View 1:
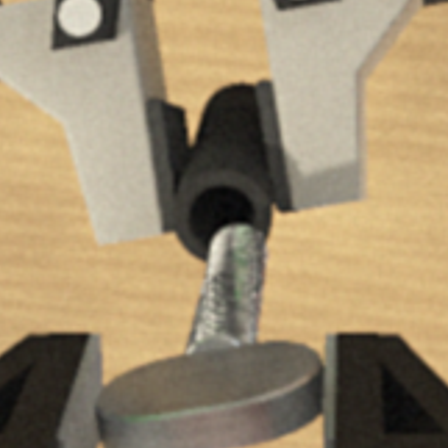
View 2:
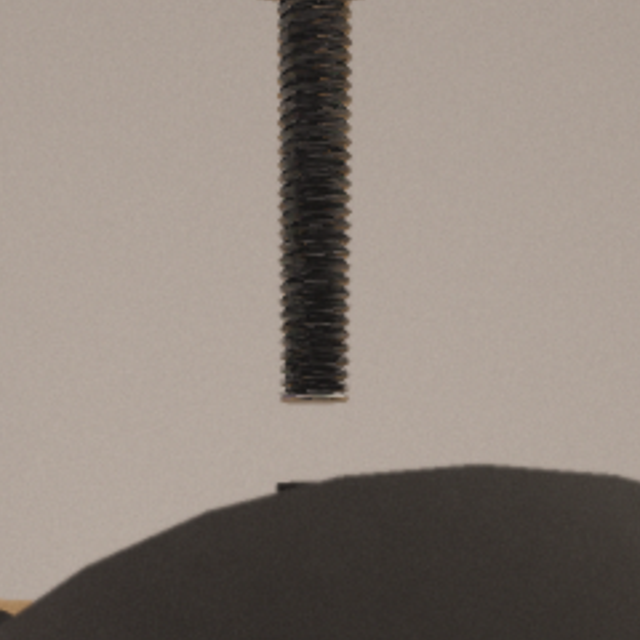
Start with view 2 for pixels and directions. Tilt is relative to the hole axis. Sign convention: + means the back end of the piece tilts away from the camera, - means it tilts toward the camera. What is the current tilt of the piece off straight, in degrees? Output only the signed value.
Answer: -2
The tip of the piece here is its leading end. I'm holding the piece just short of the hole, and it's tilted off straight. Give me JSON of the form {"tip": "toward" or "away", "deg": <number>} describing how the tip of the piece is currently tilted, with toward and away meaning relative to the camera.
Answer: {"tip": "away", "deg": 2}
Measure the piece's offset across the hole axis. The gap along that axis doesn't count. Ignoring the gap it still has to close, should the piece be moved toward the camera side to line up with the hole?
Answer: Yes
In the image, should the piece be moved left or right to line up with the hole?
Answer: Right
